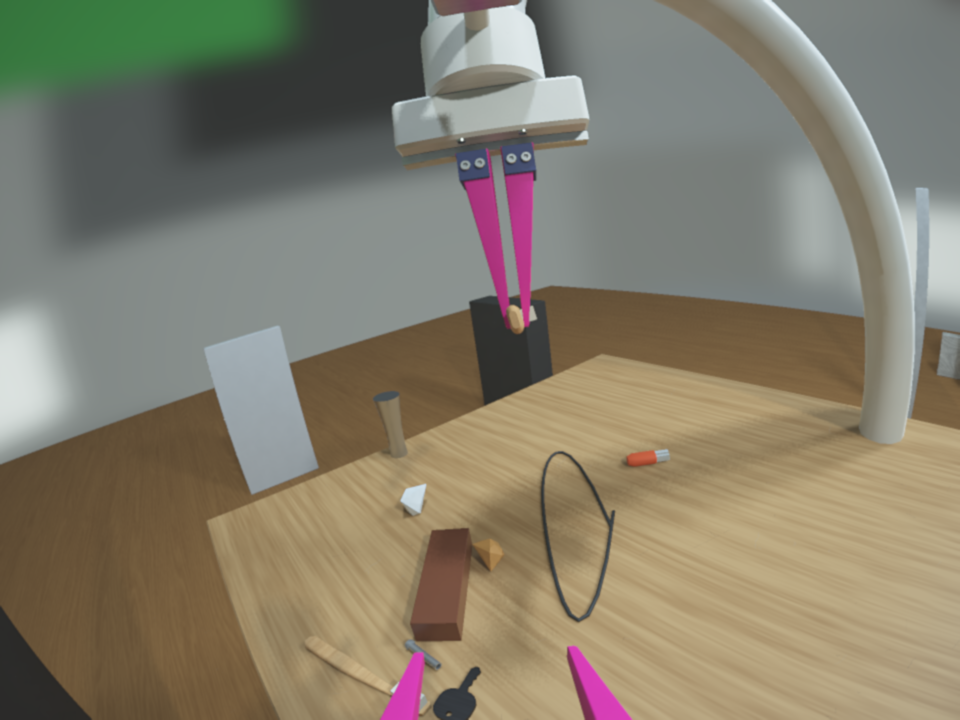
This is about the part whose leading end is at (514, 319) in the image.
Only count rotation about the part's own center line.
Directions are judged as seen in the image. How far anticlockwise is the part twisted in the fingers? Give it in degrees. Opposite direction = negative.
11
